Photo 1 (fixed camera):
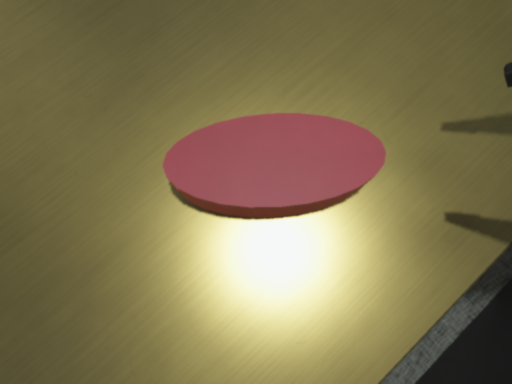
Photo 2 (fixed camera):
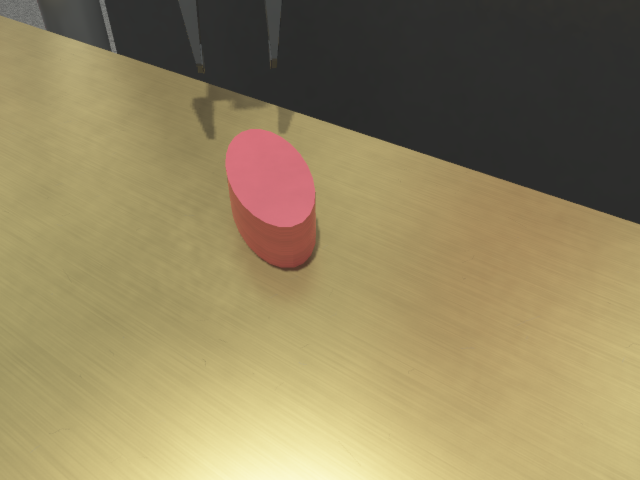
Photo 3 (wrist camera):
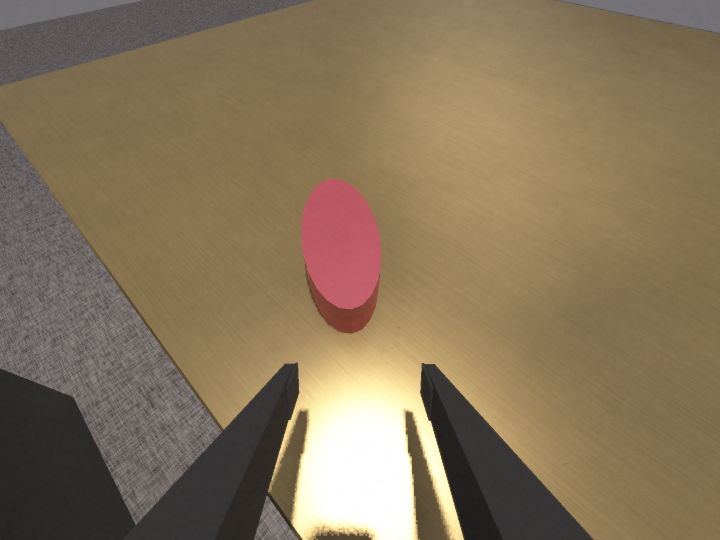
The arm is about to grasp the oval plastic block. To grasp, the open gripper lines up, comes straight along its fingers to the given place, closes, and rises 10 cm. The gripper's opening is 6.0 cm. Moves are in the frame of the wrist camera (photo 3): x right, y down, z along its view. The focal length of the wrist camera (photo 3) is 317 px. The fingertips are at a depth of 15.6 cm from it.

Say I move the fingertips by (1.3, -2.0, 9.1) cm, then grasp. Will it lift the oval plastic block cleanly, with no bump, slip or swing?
No.

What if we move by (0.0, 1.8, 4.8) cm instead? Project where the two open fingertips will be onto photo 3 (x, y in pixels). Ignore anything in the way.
(313, 381) and (406, 381)

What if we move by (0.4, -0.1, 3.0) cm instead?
(315, 359) and (417, 359)

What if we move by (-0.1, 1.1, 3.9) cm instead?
(308, 373) and (406, 374)

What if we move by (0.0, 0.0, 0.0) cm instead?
(298, 378) and (420, 378)
